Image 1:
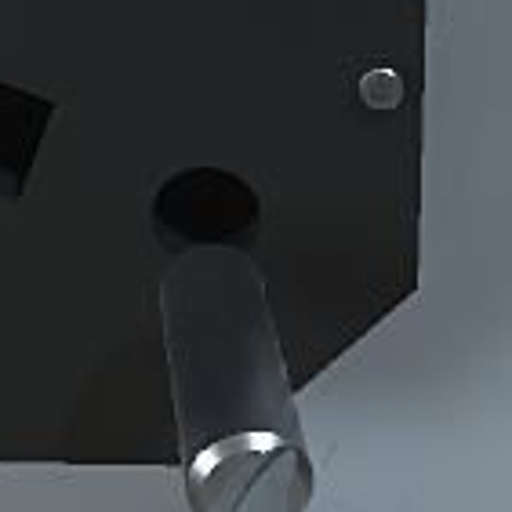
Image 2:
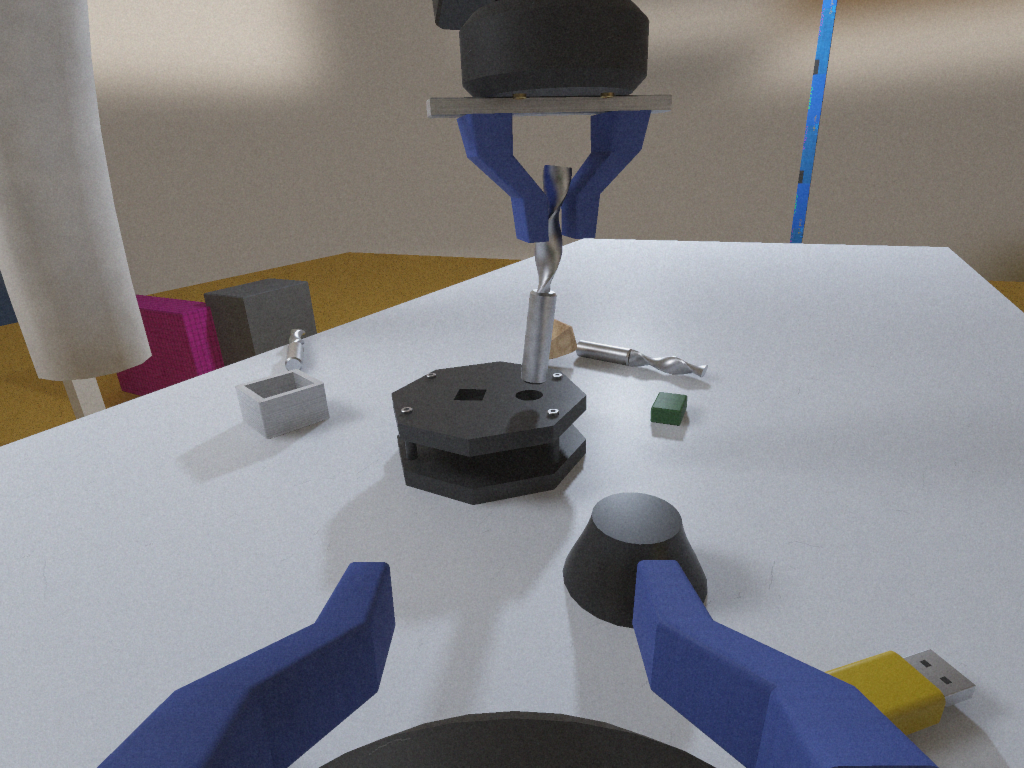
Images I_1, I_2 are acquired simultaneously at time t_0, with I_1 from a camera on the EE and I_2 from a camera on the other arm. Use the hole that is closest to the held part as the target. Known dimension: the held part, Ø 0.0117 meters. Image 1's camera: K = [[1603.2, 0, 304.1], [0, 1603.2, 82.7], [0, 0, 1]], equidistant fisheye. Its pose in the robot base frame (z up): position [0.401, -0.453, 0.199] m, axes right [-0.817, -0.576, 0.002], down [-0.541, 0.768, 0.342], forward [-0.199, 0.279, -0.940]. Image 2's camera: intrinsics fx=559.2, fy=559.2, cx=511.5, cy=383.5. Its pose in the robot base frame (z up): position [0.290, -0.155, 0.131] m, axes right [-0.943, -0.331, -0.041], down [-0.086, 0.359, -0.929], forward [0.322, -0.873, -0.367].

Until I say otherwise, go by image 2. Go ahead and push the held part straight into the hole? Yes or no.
No. Tilt the held part's tail end 8° left and 2° towards the camera, pivoting on its leading end. Move the held part 2.1 mm left and 4.0 mm away from the camera. Then guide it straight in.
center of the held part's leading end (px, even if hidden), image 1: (210, 285)
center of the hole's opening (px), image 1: (206, 218)
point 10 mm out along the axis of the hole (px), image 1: (201, 256)
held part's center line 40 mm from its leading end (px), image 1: (250, 487)
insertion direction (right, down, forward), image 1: [0.00, -0.34, 0.94]
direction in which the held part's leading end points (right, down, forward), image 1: [-0.14, -0.34, 0.93]
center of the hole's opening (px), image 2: (529, 395)
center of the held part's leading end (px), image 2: (533, 380)
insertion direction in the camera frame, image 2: [0.04, 0.93, 0.37]
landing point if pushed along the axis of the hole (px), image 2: (533, 398)
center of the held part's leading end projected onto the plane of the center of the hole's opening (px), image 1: (214, 252)
